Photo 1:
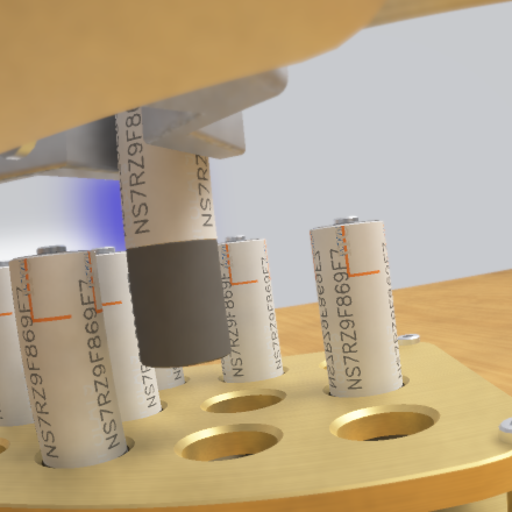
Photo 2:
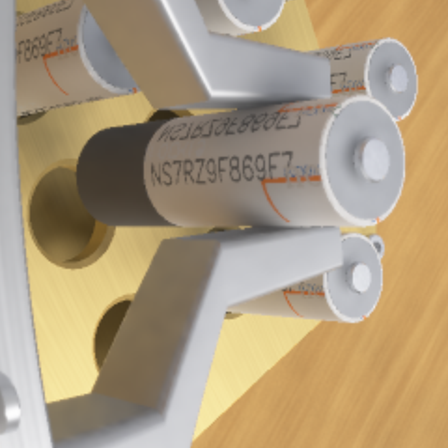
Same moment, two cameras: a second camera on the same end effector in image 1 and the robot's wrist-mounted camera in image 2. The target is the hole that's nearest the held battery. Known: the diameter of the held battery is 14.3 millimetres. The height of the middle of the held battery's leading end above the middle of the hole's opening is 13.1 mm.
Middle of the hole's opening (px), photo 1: (228, 440)
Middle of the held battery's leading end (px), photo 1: (186, 359)
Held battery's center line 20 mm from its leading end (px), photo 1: (169, 230)
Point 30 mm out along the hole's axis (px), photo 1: (199, 246)
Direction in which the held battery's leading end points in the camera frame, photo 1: [0.12, 0.99, -0.02]
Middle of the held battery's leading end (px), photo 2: (115, 176)
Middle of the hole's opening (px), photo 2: (73, 213)
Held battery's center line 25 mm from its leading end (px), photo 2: (220, 169)
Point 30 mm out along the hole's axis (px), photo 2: (184, 212)
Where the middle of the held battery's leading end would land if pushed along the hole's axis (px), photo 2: (71, 179)
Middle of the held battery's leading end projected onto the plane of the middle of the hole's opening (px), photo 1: (200, 438)
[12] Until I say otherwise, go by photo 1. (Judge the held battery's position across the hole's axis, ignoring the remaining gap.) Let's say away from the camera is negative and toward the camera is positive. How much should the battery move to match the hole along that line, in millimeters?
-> +3.1 mm
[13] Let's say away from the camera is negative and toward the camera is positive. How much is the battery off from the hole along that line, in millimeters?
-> -3.1 mm
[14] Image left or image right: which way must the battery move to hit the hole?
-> Image right
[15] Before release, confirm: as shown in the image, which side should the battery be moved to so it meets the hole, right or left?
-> Right
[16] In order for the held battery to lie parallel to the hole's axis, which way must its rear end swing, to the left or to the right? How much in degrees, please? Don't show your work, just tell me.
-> 0°
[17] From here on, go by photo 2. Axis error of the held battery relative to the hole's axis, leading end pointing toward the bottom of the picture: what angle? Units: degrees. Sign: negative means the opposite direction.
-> 0
